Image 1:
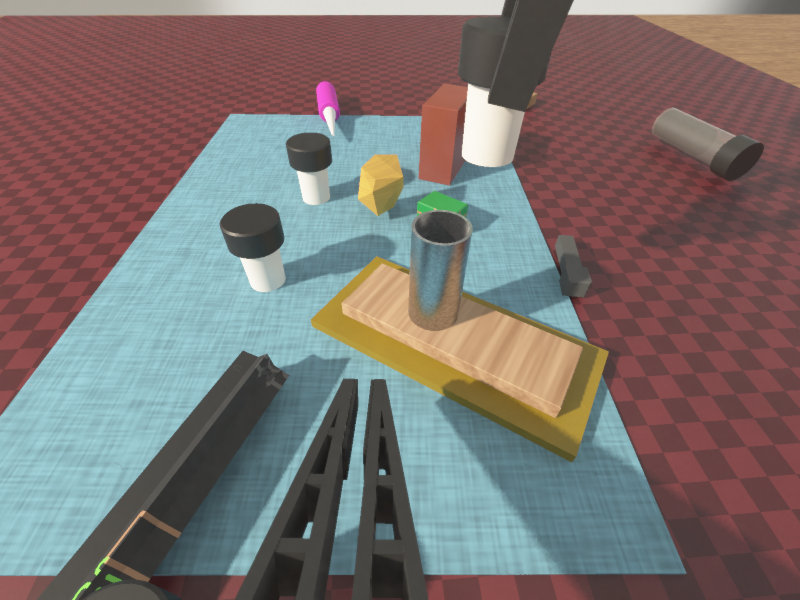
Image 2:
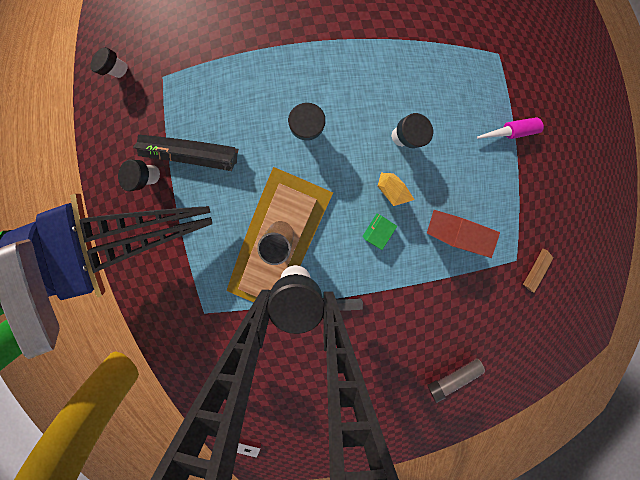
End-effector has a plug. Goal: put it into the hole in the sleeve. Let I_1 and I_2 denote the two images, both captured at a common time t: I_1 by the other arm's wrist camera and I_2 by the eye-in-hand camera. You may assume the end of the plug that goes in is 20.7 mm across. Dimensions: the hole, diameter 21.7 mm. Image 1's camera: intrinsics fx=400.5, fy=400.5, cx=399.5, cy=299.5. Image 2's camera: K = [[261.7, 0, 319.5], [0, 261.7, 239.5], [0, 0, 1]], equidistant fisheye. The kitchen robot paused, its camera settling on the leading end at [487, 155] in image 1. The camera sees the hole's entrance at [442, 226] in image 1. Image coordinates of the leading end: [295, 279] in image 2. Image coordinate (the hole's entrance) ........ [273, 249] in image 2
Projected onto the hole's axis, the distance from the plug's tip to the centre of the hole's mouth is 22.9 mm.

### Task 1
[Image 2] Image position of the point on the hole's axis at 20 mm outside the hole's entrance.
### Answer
[270, 257]

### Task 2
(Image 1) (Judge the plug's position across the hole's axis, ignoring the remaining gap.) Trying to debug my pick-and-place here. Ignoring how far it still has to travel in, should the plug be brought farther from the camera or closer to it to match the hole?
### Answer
Closer

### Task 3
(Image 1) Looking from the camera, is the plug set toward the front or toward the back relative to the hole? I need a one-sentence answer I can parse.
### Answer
It is set toward the back.

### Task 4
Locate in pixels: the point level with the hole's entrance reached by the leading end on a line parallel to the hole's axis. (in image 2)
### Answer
[296, 267]

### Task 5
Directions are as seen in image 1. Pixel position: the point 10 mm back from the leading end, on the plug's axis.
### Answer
[491, 129]

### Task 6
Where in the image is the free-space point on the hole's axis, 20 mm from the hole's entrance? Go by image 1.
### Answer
[446, 180]

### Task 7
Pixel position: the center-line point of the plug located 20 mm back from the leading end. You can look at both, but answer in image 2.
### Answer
[295, 292]

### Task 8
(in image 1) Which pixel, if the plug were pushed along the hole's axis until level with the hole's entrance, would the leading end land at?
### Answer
[478, 207]

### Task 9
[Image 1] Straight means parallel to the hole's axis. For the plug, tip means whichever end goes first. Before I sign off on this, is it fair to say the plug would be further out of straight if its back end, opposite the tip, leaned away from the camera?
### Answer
Yes

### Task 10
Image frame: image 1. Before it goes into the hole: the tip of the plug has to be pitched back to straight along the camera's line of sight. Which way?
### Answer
Away from the lens

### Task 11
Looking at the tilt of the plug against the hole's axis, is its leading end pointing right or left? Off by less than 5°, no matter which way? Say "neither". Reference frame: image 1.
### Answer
neither
